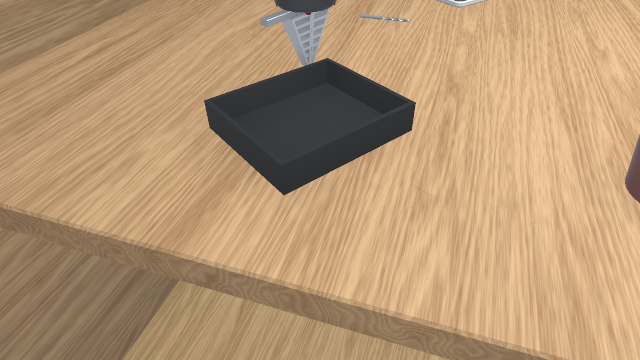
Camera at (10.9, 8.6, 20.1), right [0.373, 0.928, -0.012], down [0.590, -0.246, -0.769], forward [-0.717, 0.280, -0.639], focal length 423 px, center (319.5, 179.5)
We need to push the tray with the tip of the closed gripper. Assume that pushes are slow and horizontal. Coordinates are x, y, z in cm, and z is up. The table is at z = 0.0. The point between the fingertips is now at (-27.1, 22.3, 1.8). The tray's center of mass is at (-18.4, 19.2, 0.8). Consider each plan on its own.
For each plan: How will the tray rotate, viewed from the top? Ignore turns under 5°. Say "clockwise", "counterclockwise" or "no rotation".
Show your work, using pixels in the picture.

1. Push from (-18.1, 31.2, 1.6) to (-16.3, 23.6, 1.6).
Center of mass: (309, 120)
Path: (431, 88) to (366, 114)
Looking along the push, its line passes 3.0 cm left of the center of mass.
Pushing on the left turns it clockwise.
Answer: clockwise

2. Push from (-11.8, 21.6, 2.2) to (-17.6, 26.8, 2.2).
Center of mass: (309, 120)
Path: (371, 142) to (393, 94)
Looking along the push, its line passes 6.2 cm right of the center of mass.
Pushing on the right turns it counterclockwise.
Answer: counterclockwise

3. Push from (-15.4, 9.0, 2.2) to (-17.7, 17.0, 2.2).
Center of mass: (309, 120)
Path: (191, 155) to (286, 116)
Looking along the push, its line passes 0.1 cm right of the center of mass.
That leaves almost no lever to turn it.
Answer: no rotation
